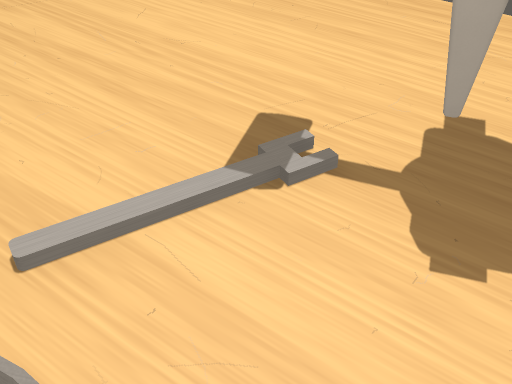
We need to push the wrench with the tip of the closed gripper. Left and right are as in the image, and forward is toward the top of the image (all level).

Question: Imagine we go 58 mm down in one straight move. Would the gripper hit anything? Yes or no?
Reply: Yes
